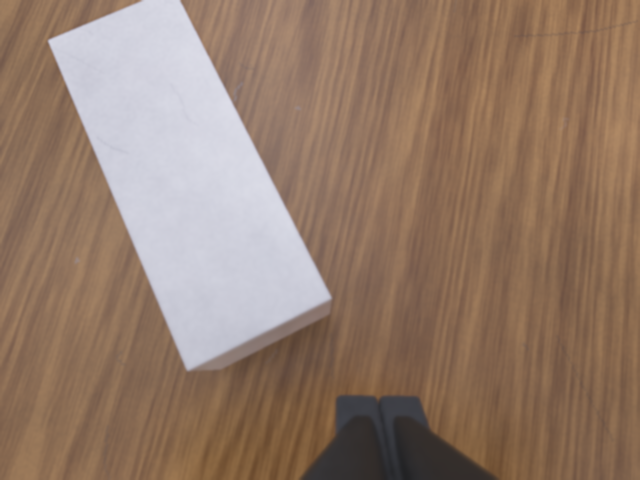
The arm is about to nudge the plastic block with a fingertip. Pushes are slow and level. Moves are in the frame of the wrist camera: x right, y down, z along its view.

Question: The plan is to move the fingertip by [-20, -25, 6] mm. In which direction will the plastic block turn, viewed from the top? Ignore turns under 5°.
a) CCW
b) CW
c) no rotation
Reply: c
